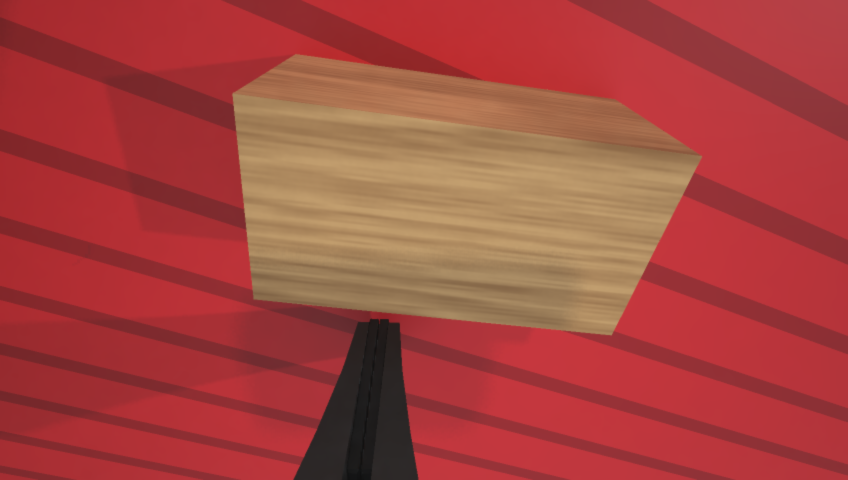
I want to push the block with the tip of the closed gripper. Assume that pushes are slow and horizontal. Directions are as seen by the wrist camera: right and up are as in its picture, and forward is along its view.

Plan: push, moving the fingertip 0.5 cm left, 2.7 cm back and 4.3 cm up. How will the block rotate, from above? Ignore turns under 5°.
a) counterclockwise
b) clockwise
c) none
b
